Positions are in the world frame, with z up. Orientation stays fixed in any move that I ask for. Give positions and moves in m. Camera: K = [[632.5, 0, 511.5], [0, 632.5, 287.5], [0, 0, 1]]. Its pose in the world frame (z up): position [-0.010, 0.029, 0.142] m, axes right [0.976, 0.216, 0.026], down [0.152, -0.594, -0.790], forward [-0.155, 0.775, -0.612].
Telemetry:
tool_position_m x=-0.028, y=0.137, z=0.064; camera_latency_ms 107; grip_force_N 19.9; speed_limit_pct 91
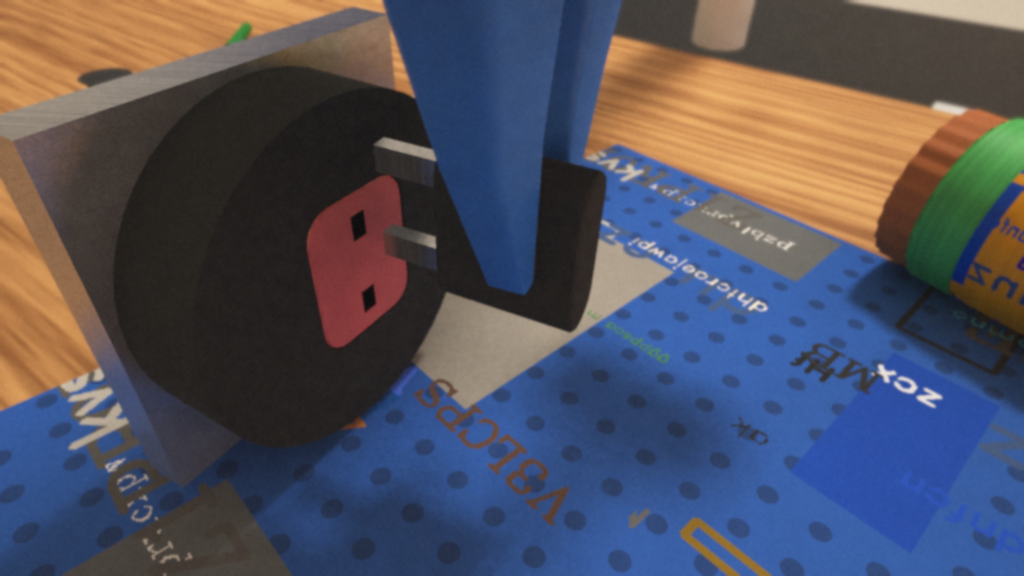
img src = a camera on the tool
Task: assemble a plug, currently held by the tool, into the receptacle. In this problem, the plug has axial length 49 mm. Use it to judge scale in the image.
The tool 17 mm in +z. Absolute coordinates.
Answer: x=-0.028, y=0.137, z=0.081
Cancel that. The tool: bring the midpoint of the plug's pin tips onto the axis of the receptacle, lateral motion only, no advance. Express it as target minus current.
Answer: x=-0.001, y=-0.002, z=-0.020
